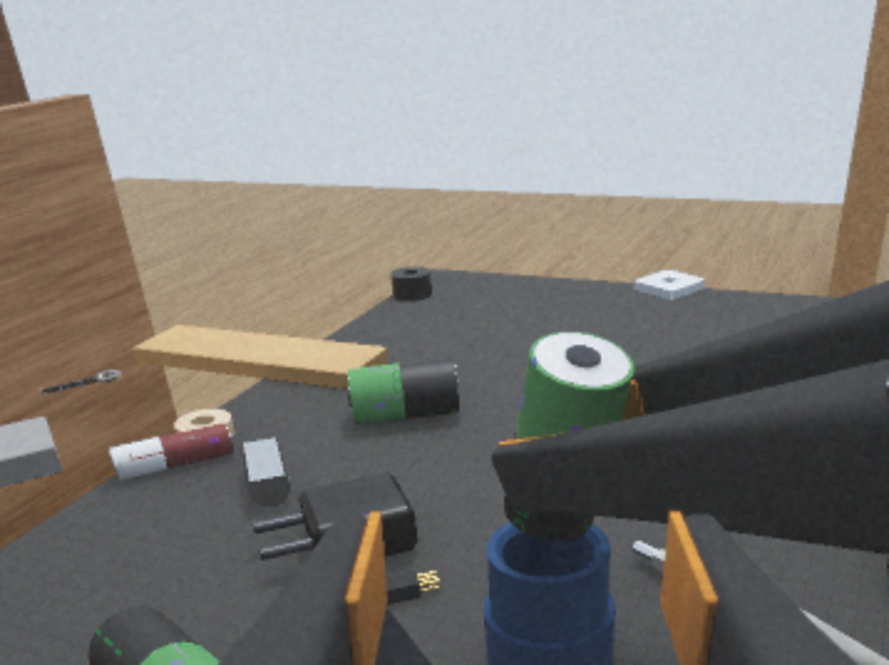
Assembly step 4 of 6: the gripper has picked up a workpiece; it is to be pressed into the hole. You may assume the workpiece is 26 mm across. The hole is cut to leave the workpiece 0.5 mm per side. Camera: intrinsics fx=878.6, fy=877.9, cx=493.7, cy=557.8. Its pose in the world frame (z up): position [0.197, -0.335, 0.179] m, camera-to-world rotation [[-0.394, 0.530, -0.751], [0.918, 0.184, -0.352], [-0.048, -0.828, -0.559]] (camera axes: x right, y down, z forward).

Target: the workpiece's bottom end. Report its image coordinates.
[548, 511]
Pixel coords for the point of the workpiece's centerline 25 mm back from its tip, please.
[564, 440]
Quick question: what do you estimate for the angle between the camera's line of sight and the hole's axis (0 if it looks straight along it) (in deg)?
57
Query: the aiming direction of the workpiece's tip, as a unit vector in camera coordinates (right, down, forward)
[-0.12, 0.71, 0.69]
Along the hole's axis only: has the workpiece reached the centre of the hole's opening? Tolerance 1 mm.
no
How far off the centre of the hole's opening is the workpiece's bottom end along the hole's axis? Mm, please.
10.1 mm
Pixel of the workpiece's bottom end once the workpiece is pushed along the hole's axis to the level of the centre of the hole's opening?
[548, 541]
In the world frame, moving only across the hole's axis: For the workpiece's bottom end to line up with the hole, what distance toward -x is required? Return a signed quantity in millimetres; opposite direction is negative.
-2.7
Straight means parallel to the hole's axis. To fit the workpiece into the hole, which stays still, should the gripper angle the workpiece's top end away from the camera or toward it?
Angle the top end 10 degrees away from the camera.
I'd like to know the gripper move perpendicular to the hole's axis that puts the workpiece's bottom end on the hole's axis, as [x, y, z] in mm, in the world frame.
[2.7, 0.8, 0.0]
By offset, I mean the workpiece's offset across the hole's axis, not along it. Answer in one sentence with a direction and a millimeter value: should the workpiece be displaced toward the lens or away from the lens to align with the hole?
It should be displaced 2.8 mm toward the lens.
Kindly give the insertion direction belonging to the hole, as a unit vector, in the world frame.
[0.00, 0.00, -1.00]
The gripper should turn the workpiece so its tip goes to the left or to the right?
So the tip goes to the right.
